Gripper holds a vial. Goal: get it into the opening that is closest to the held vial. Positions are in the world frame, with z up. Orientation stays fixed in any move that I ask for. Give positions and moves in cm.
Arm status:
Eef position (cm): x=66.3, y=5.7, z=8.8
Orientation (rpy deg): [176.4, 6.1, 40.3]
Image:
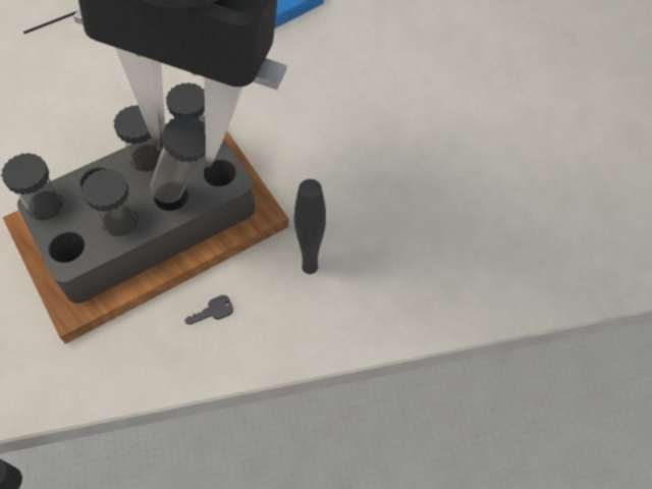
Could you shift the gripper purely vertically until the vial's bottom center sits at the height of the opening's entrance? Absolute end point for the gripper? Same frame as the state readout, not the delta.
x=66.3, y=5.7, z=7.4
